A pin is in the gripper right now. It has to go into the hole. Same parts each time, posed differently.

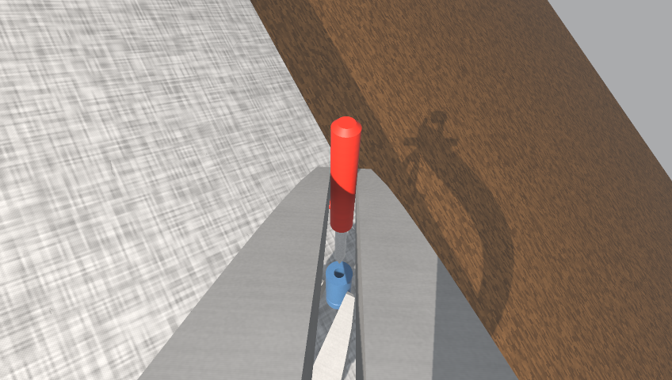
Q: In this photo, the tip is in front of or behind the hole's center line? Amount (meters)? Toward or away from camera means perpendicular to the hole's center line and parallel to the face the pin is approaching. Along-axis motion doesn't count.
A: Behind, 0.0001 m
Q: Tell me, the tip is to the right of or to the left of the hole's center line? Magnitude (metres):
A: Left, 0.0001 m
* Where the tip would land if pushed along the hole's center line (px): (339, 272)
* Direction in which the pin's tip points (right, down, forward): [-0.02, 0.64, 0.77]

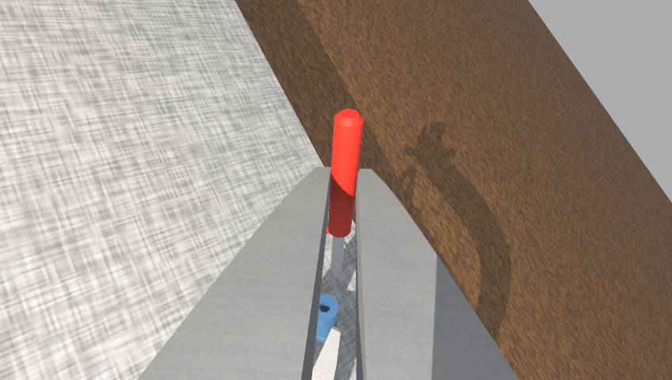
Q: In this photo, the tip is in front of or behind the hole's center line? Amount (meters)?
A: Behind, 0.0071 m
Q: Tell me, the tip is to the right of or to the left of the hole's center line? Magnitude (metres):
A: Right, 0.0053 m
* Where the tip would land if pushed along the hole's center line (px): (334, 295)
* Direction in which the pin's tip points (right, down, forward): [-0.05, 0.74, 0.67]

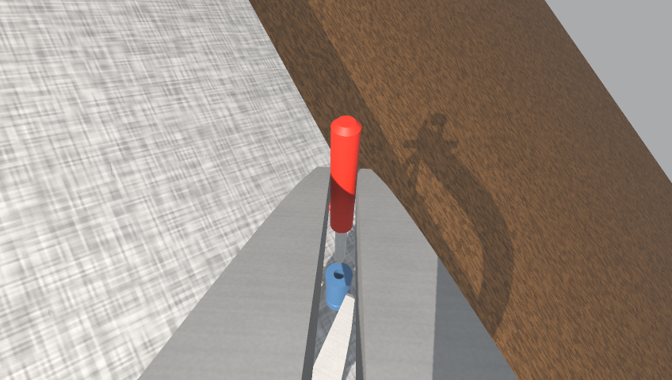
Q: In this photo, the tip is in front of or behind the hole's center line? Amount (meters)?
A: 0.0000 m
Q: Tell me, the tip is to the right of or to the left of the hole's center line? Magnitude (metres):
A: 0.0000 m
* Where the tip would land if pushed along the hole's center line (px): (339, 274)
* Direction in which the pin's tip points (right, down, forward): [-0.02, 0.65, 0.76]

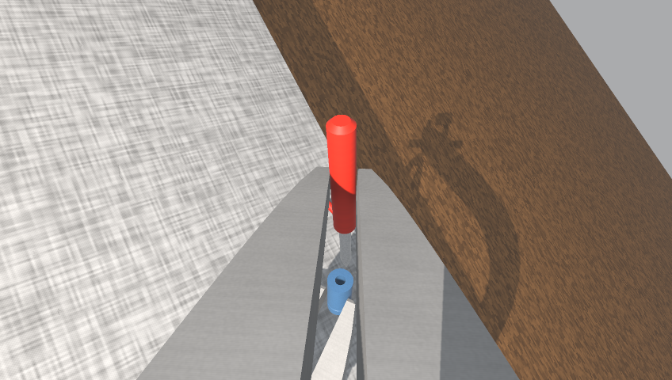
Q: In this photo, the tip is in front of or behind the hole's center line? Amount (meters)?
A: In front, 0.0015 m
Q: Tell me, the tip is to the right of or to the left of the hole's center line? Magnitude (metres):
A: Right, 0.0028 m
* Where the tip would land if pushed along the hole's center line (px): (344, 283)
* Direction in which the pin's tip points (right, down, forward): [0.04, 0.66, 0.75]

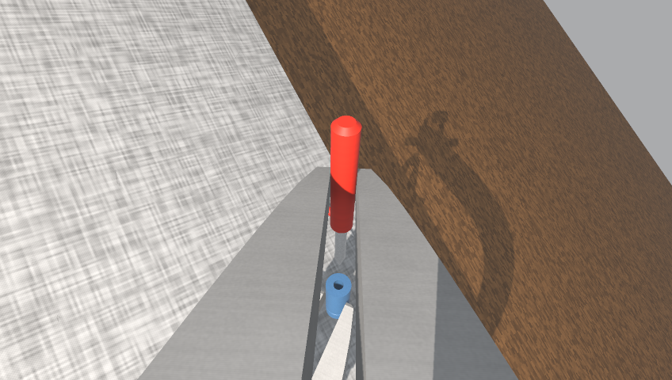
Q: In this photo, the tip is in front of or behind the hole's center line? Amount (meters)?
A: 0.0000 m
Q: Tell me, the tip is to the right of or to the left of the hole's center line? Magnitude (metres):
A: 0.0000 m
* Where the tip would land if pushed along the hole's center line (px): (338, 284)
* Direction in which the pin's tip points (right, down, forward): [-0.02, 0.65, 0.76]

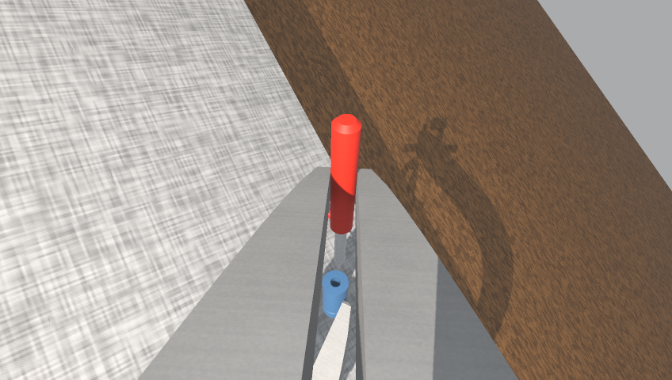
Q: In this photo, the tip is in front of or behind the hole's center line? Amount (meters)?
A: In front, 0.0004 m
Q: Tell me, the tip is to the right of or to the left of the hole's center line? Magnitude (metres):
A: Right, 0.0015 m
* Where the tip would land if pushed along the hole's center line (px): (338, 283)
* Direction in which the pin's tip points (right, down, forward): [-0.02, 0.67, 0.74]

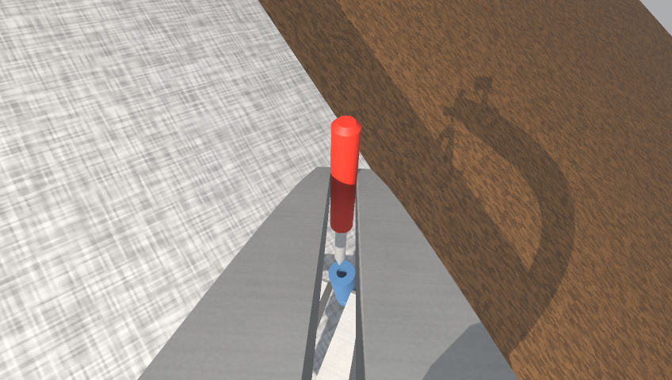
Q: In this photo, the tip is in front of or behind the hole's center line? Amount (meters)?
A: 0.0000 m
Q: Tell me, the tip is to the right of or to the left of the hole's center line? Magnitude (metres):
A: 0.0000 m
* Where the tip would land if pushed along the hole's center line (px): (341, 272)
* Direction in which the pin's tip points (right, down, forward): [-0.02, 0.65, 0.76]

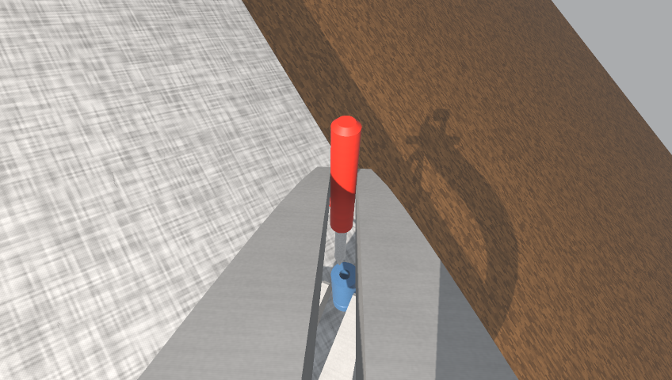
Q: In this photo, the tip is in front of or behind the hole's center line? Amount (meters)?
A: Behind, 0.0018 m
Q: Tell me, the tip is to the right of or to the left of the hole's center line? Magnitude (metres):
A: Left, 0.0028 m
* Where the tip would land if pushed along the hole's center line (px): (339, 271)
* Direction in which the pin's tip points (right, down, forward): [-0.02, 0.65, 0.76]
